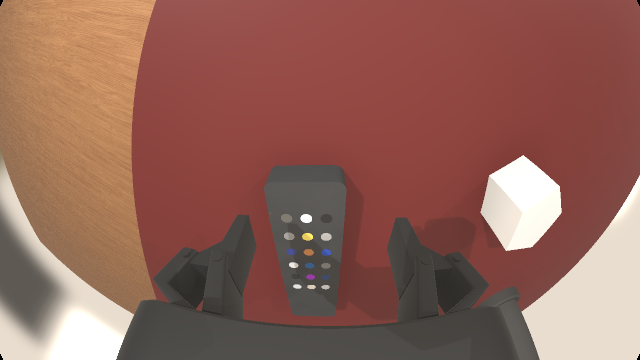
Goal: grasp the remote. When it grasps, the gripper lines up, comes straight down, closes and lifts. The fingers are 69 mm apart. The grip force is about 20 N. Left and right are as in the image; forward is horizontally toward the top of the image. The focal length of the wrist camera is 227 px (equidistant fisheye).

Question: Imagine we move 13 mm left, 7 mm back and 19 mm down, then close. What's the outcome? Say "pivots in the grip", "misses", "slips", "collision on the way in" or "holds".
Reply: misses
